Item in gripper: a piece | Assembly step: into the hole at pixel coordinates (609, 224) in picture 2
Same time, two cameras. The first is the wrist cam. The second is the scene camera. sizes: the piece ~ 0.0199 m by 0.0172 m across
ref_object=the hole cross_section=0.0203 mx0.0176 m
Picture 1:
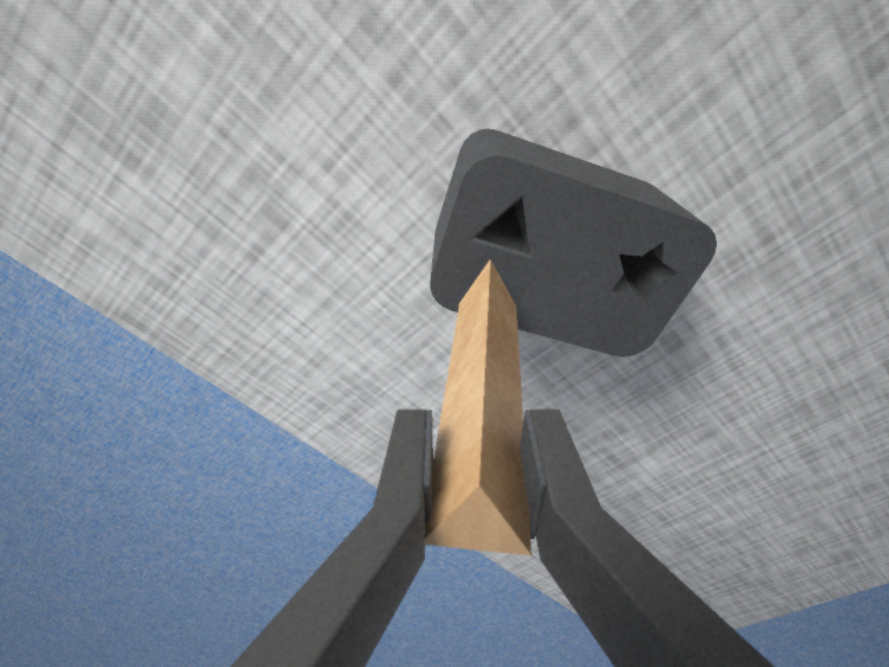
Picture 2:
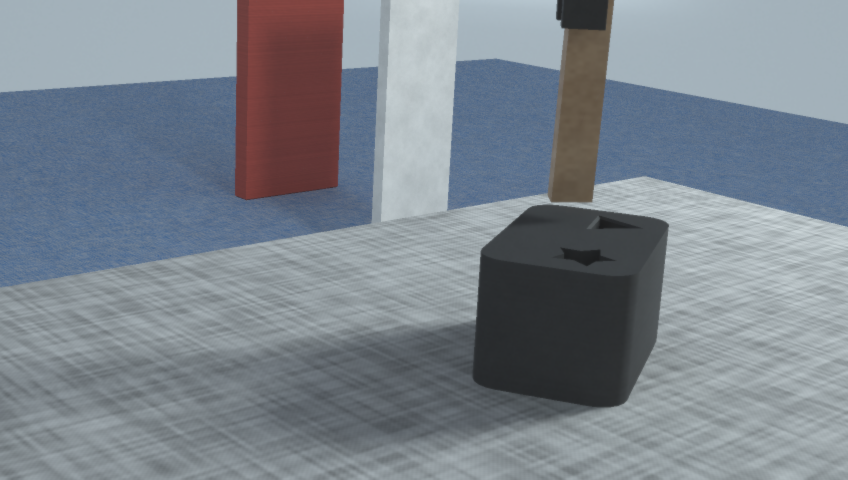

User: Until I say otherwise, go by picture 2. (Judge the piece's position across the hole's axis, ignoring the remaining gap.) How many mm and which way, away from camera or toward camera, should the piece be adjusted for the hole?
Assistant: 4 mm toward the camera.
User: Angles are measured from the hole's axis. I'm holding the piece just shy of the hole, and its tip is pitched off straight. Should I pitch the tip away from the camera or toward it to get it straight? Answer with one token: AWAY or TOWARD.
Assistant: AWAY
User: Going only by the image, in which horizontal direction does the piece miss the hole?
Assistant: Leftward
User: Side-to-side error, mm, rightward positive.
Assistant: -19 mm
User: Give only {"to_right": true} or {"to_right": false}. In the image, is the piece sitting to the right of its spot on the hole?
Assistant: {"to_right": false}
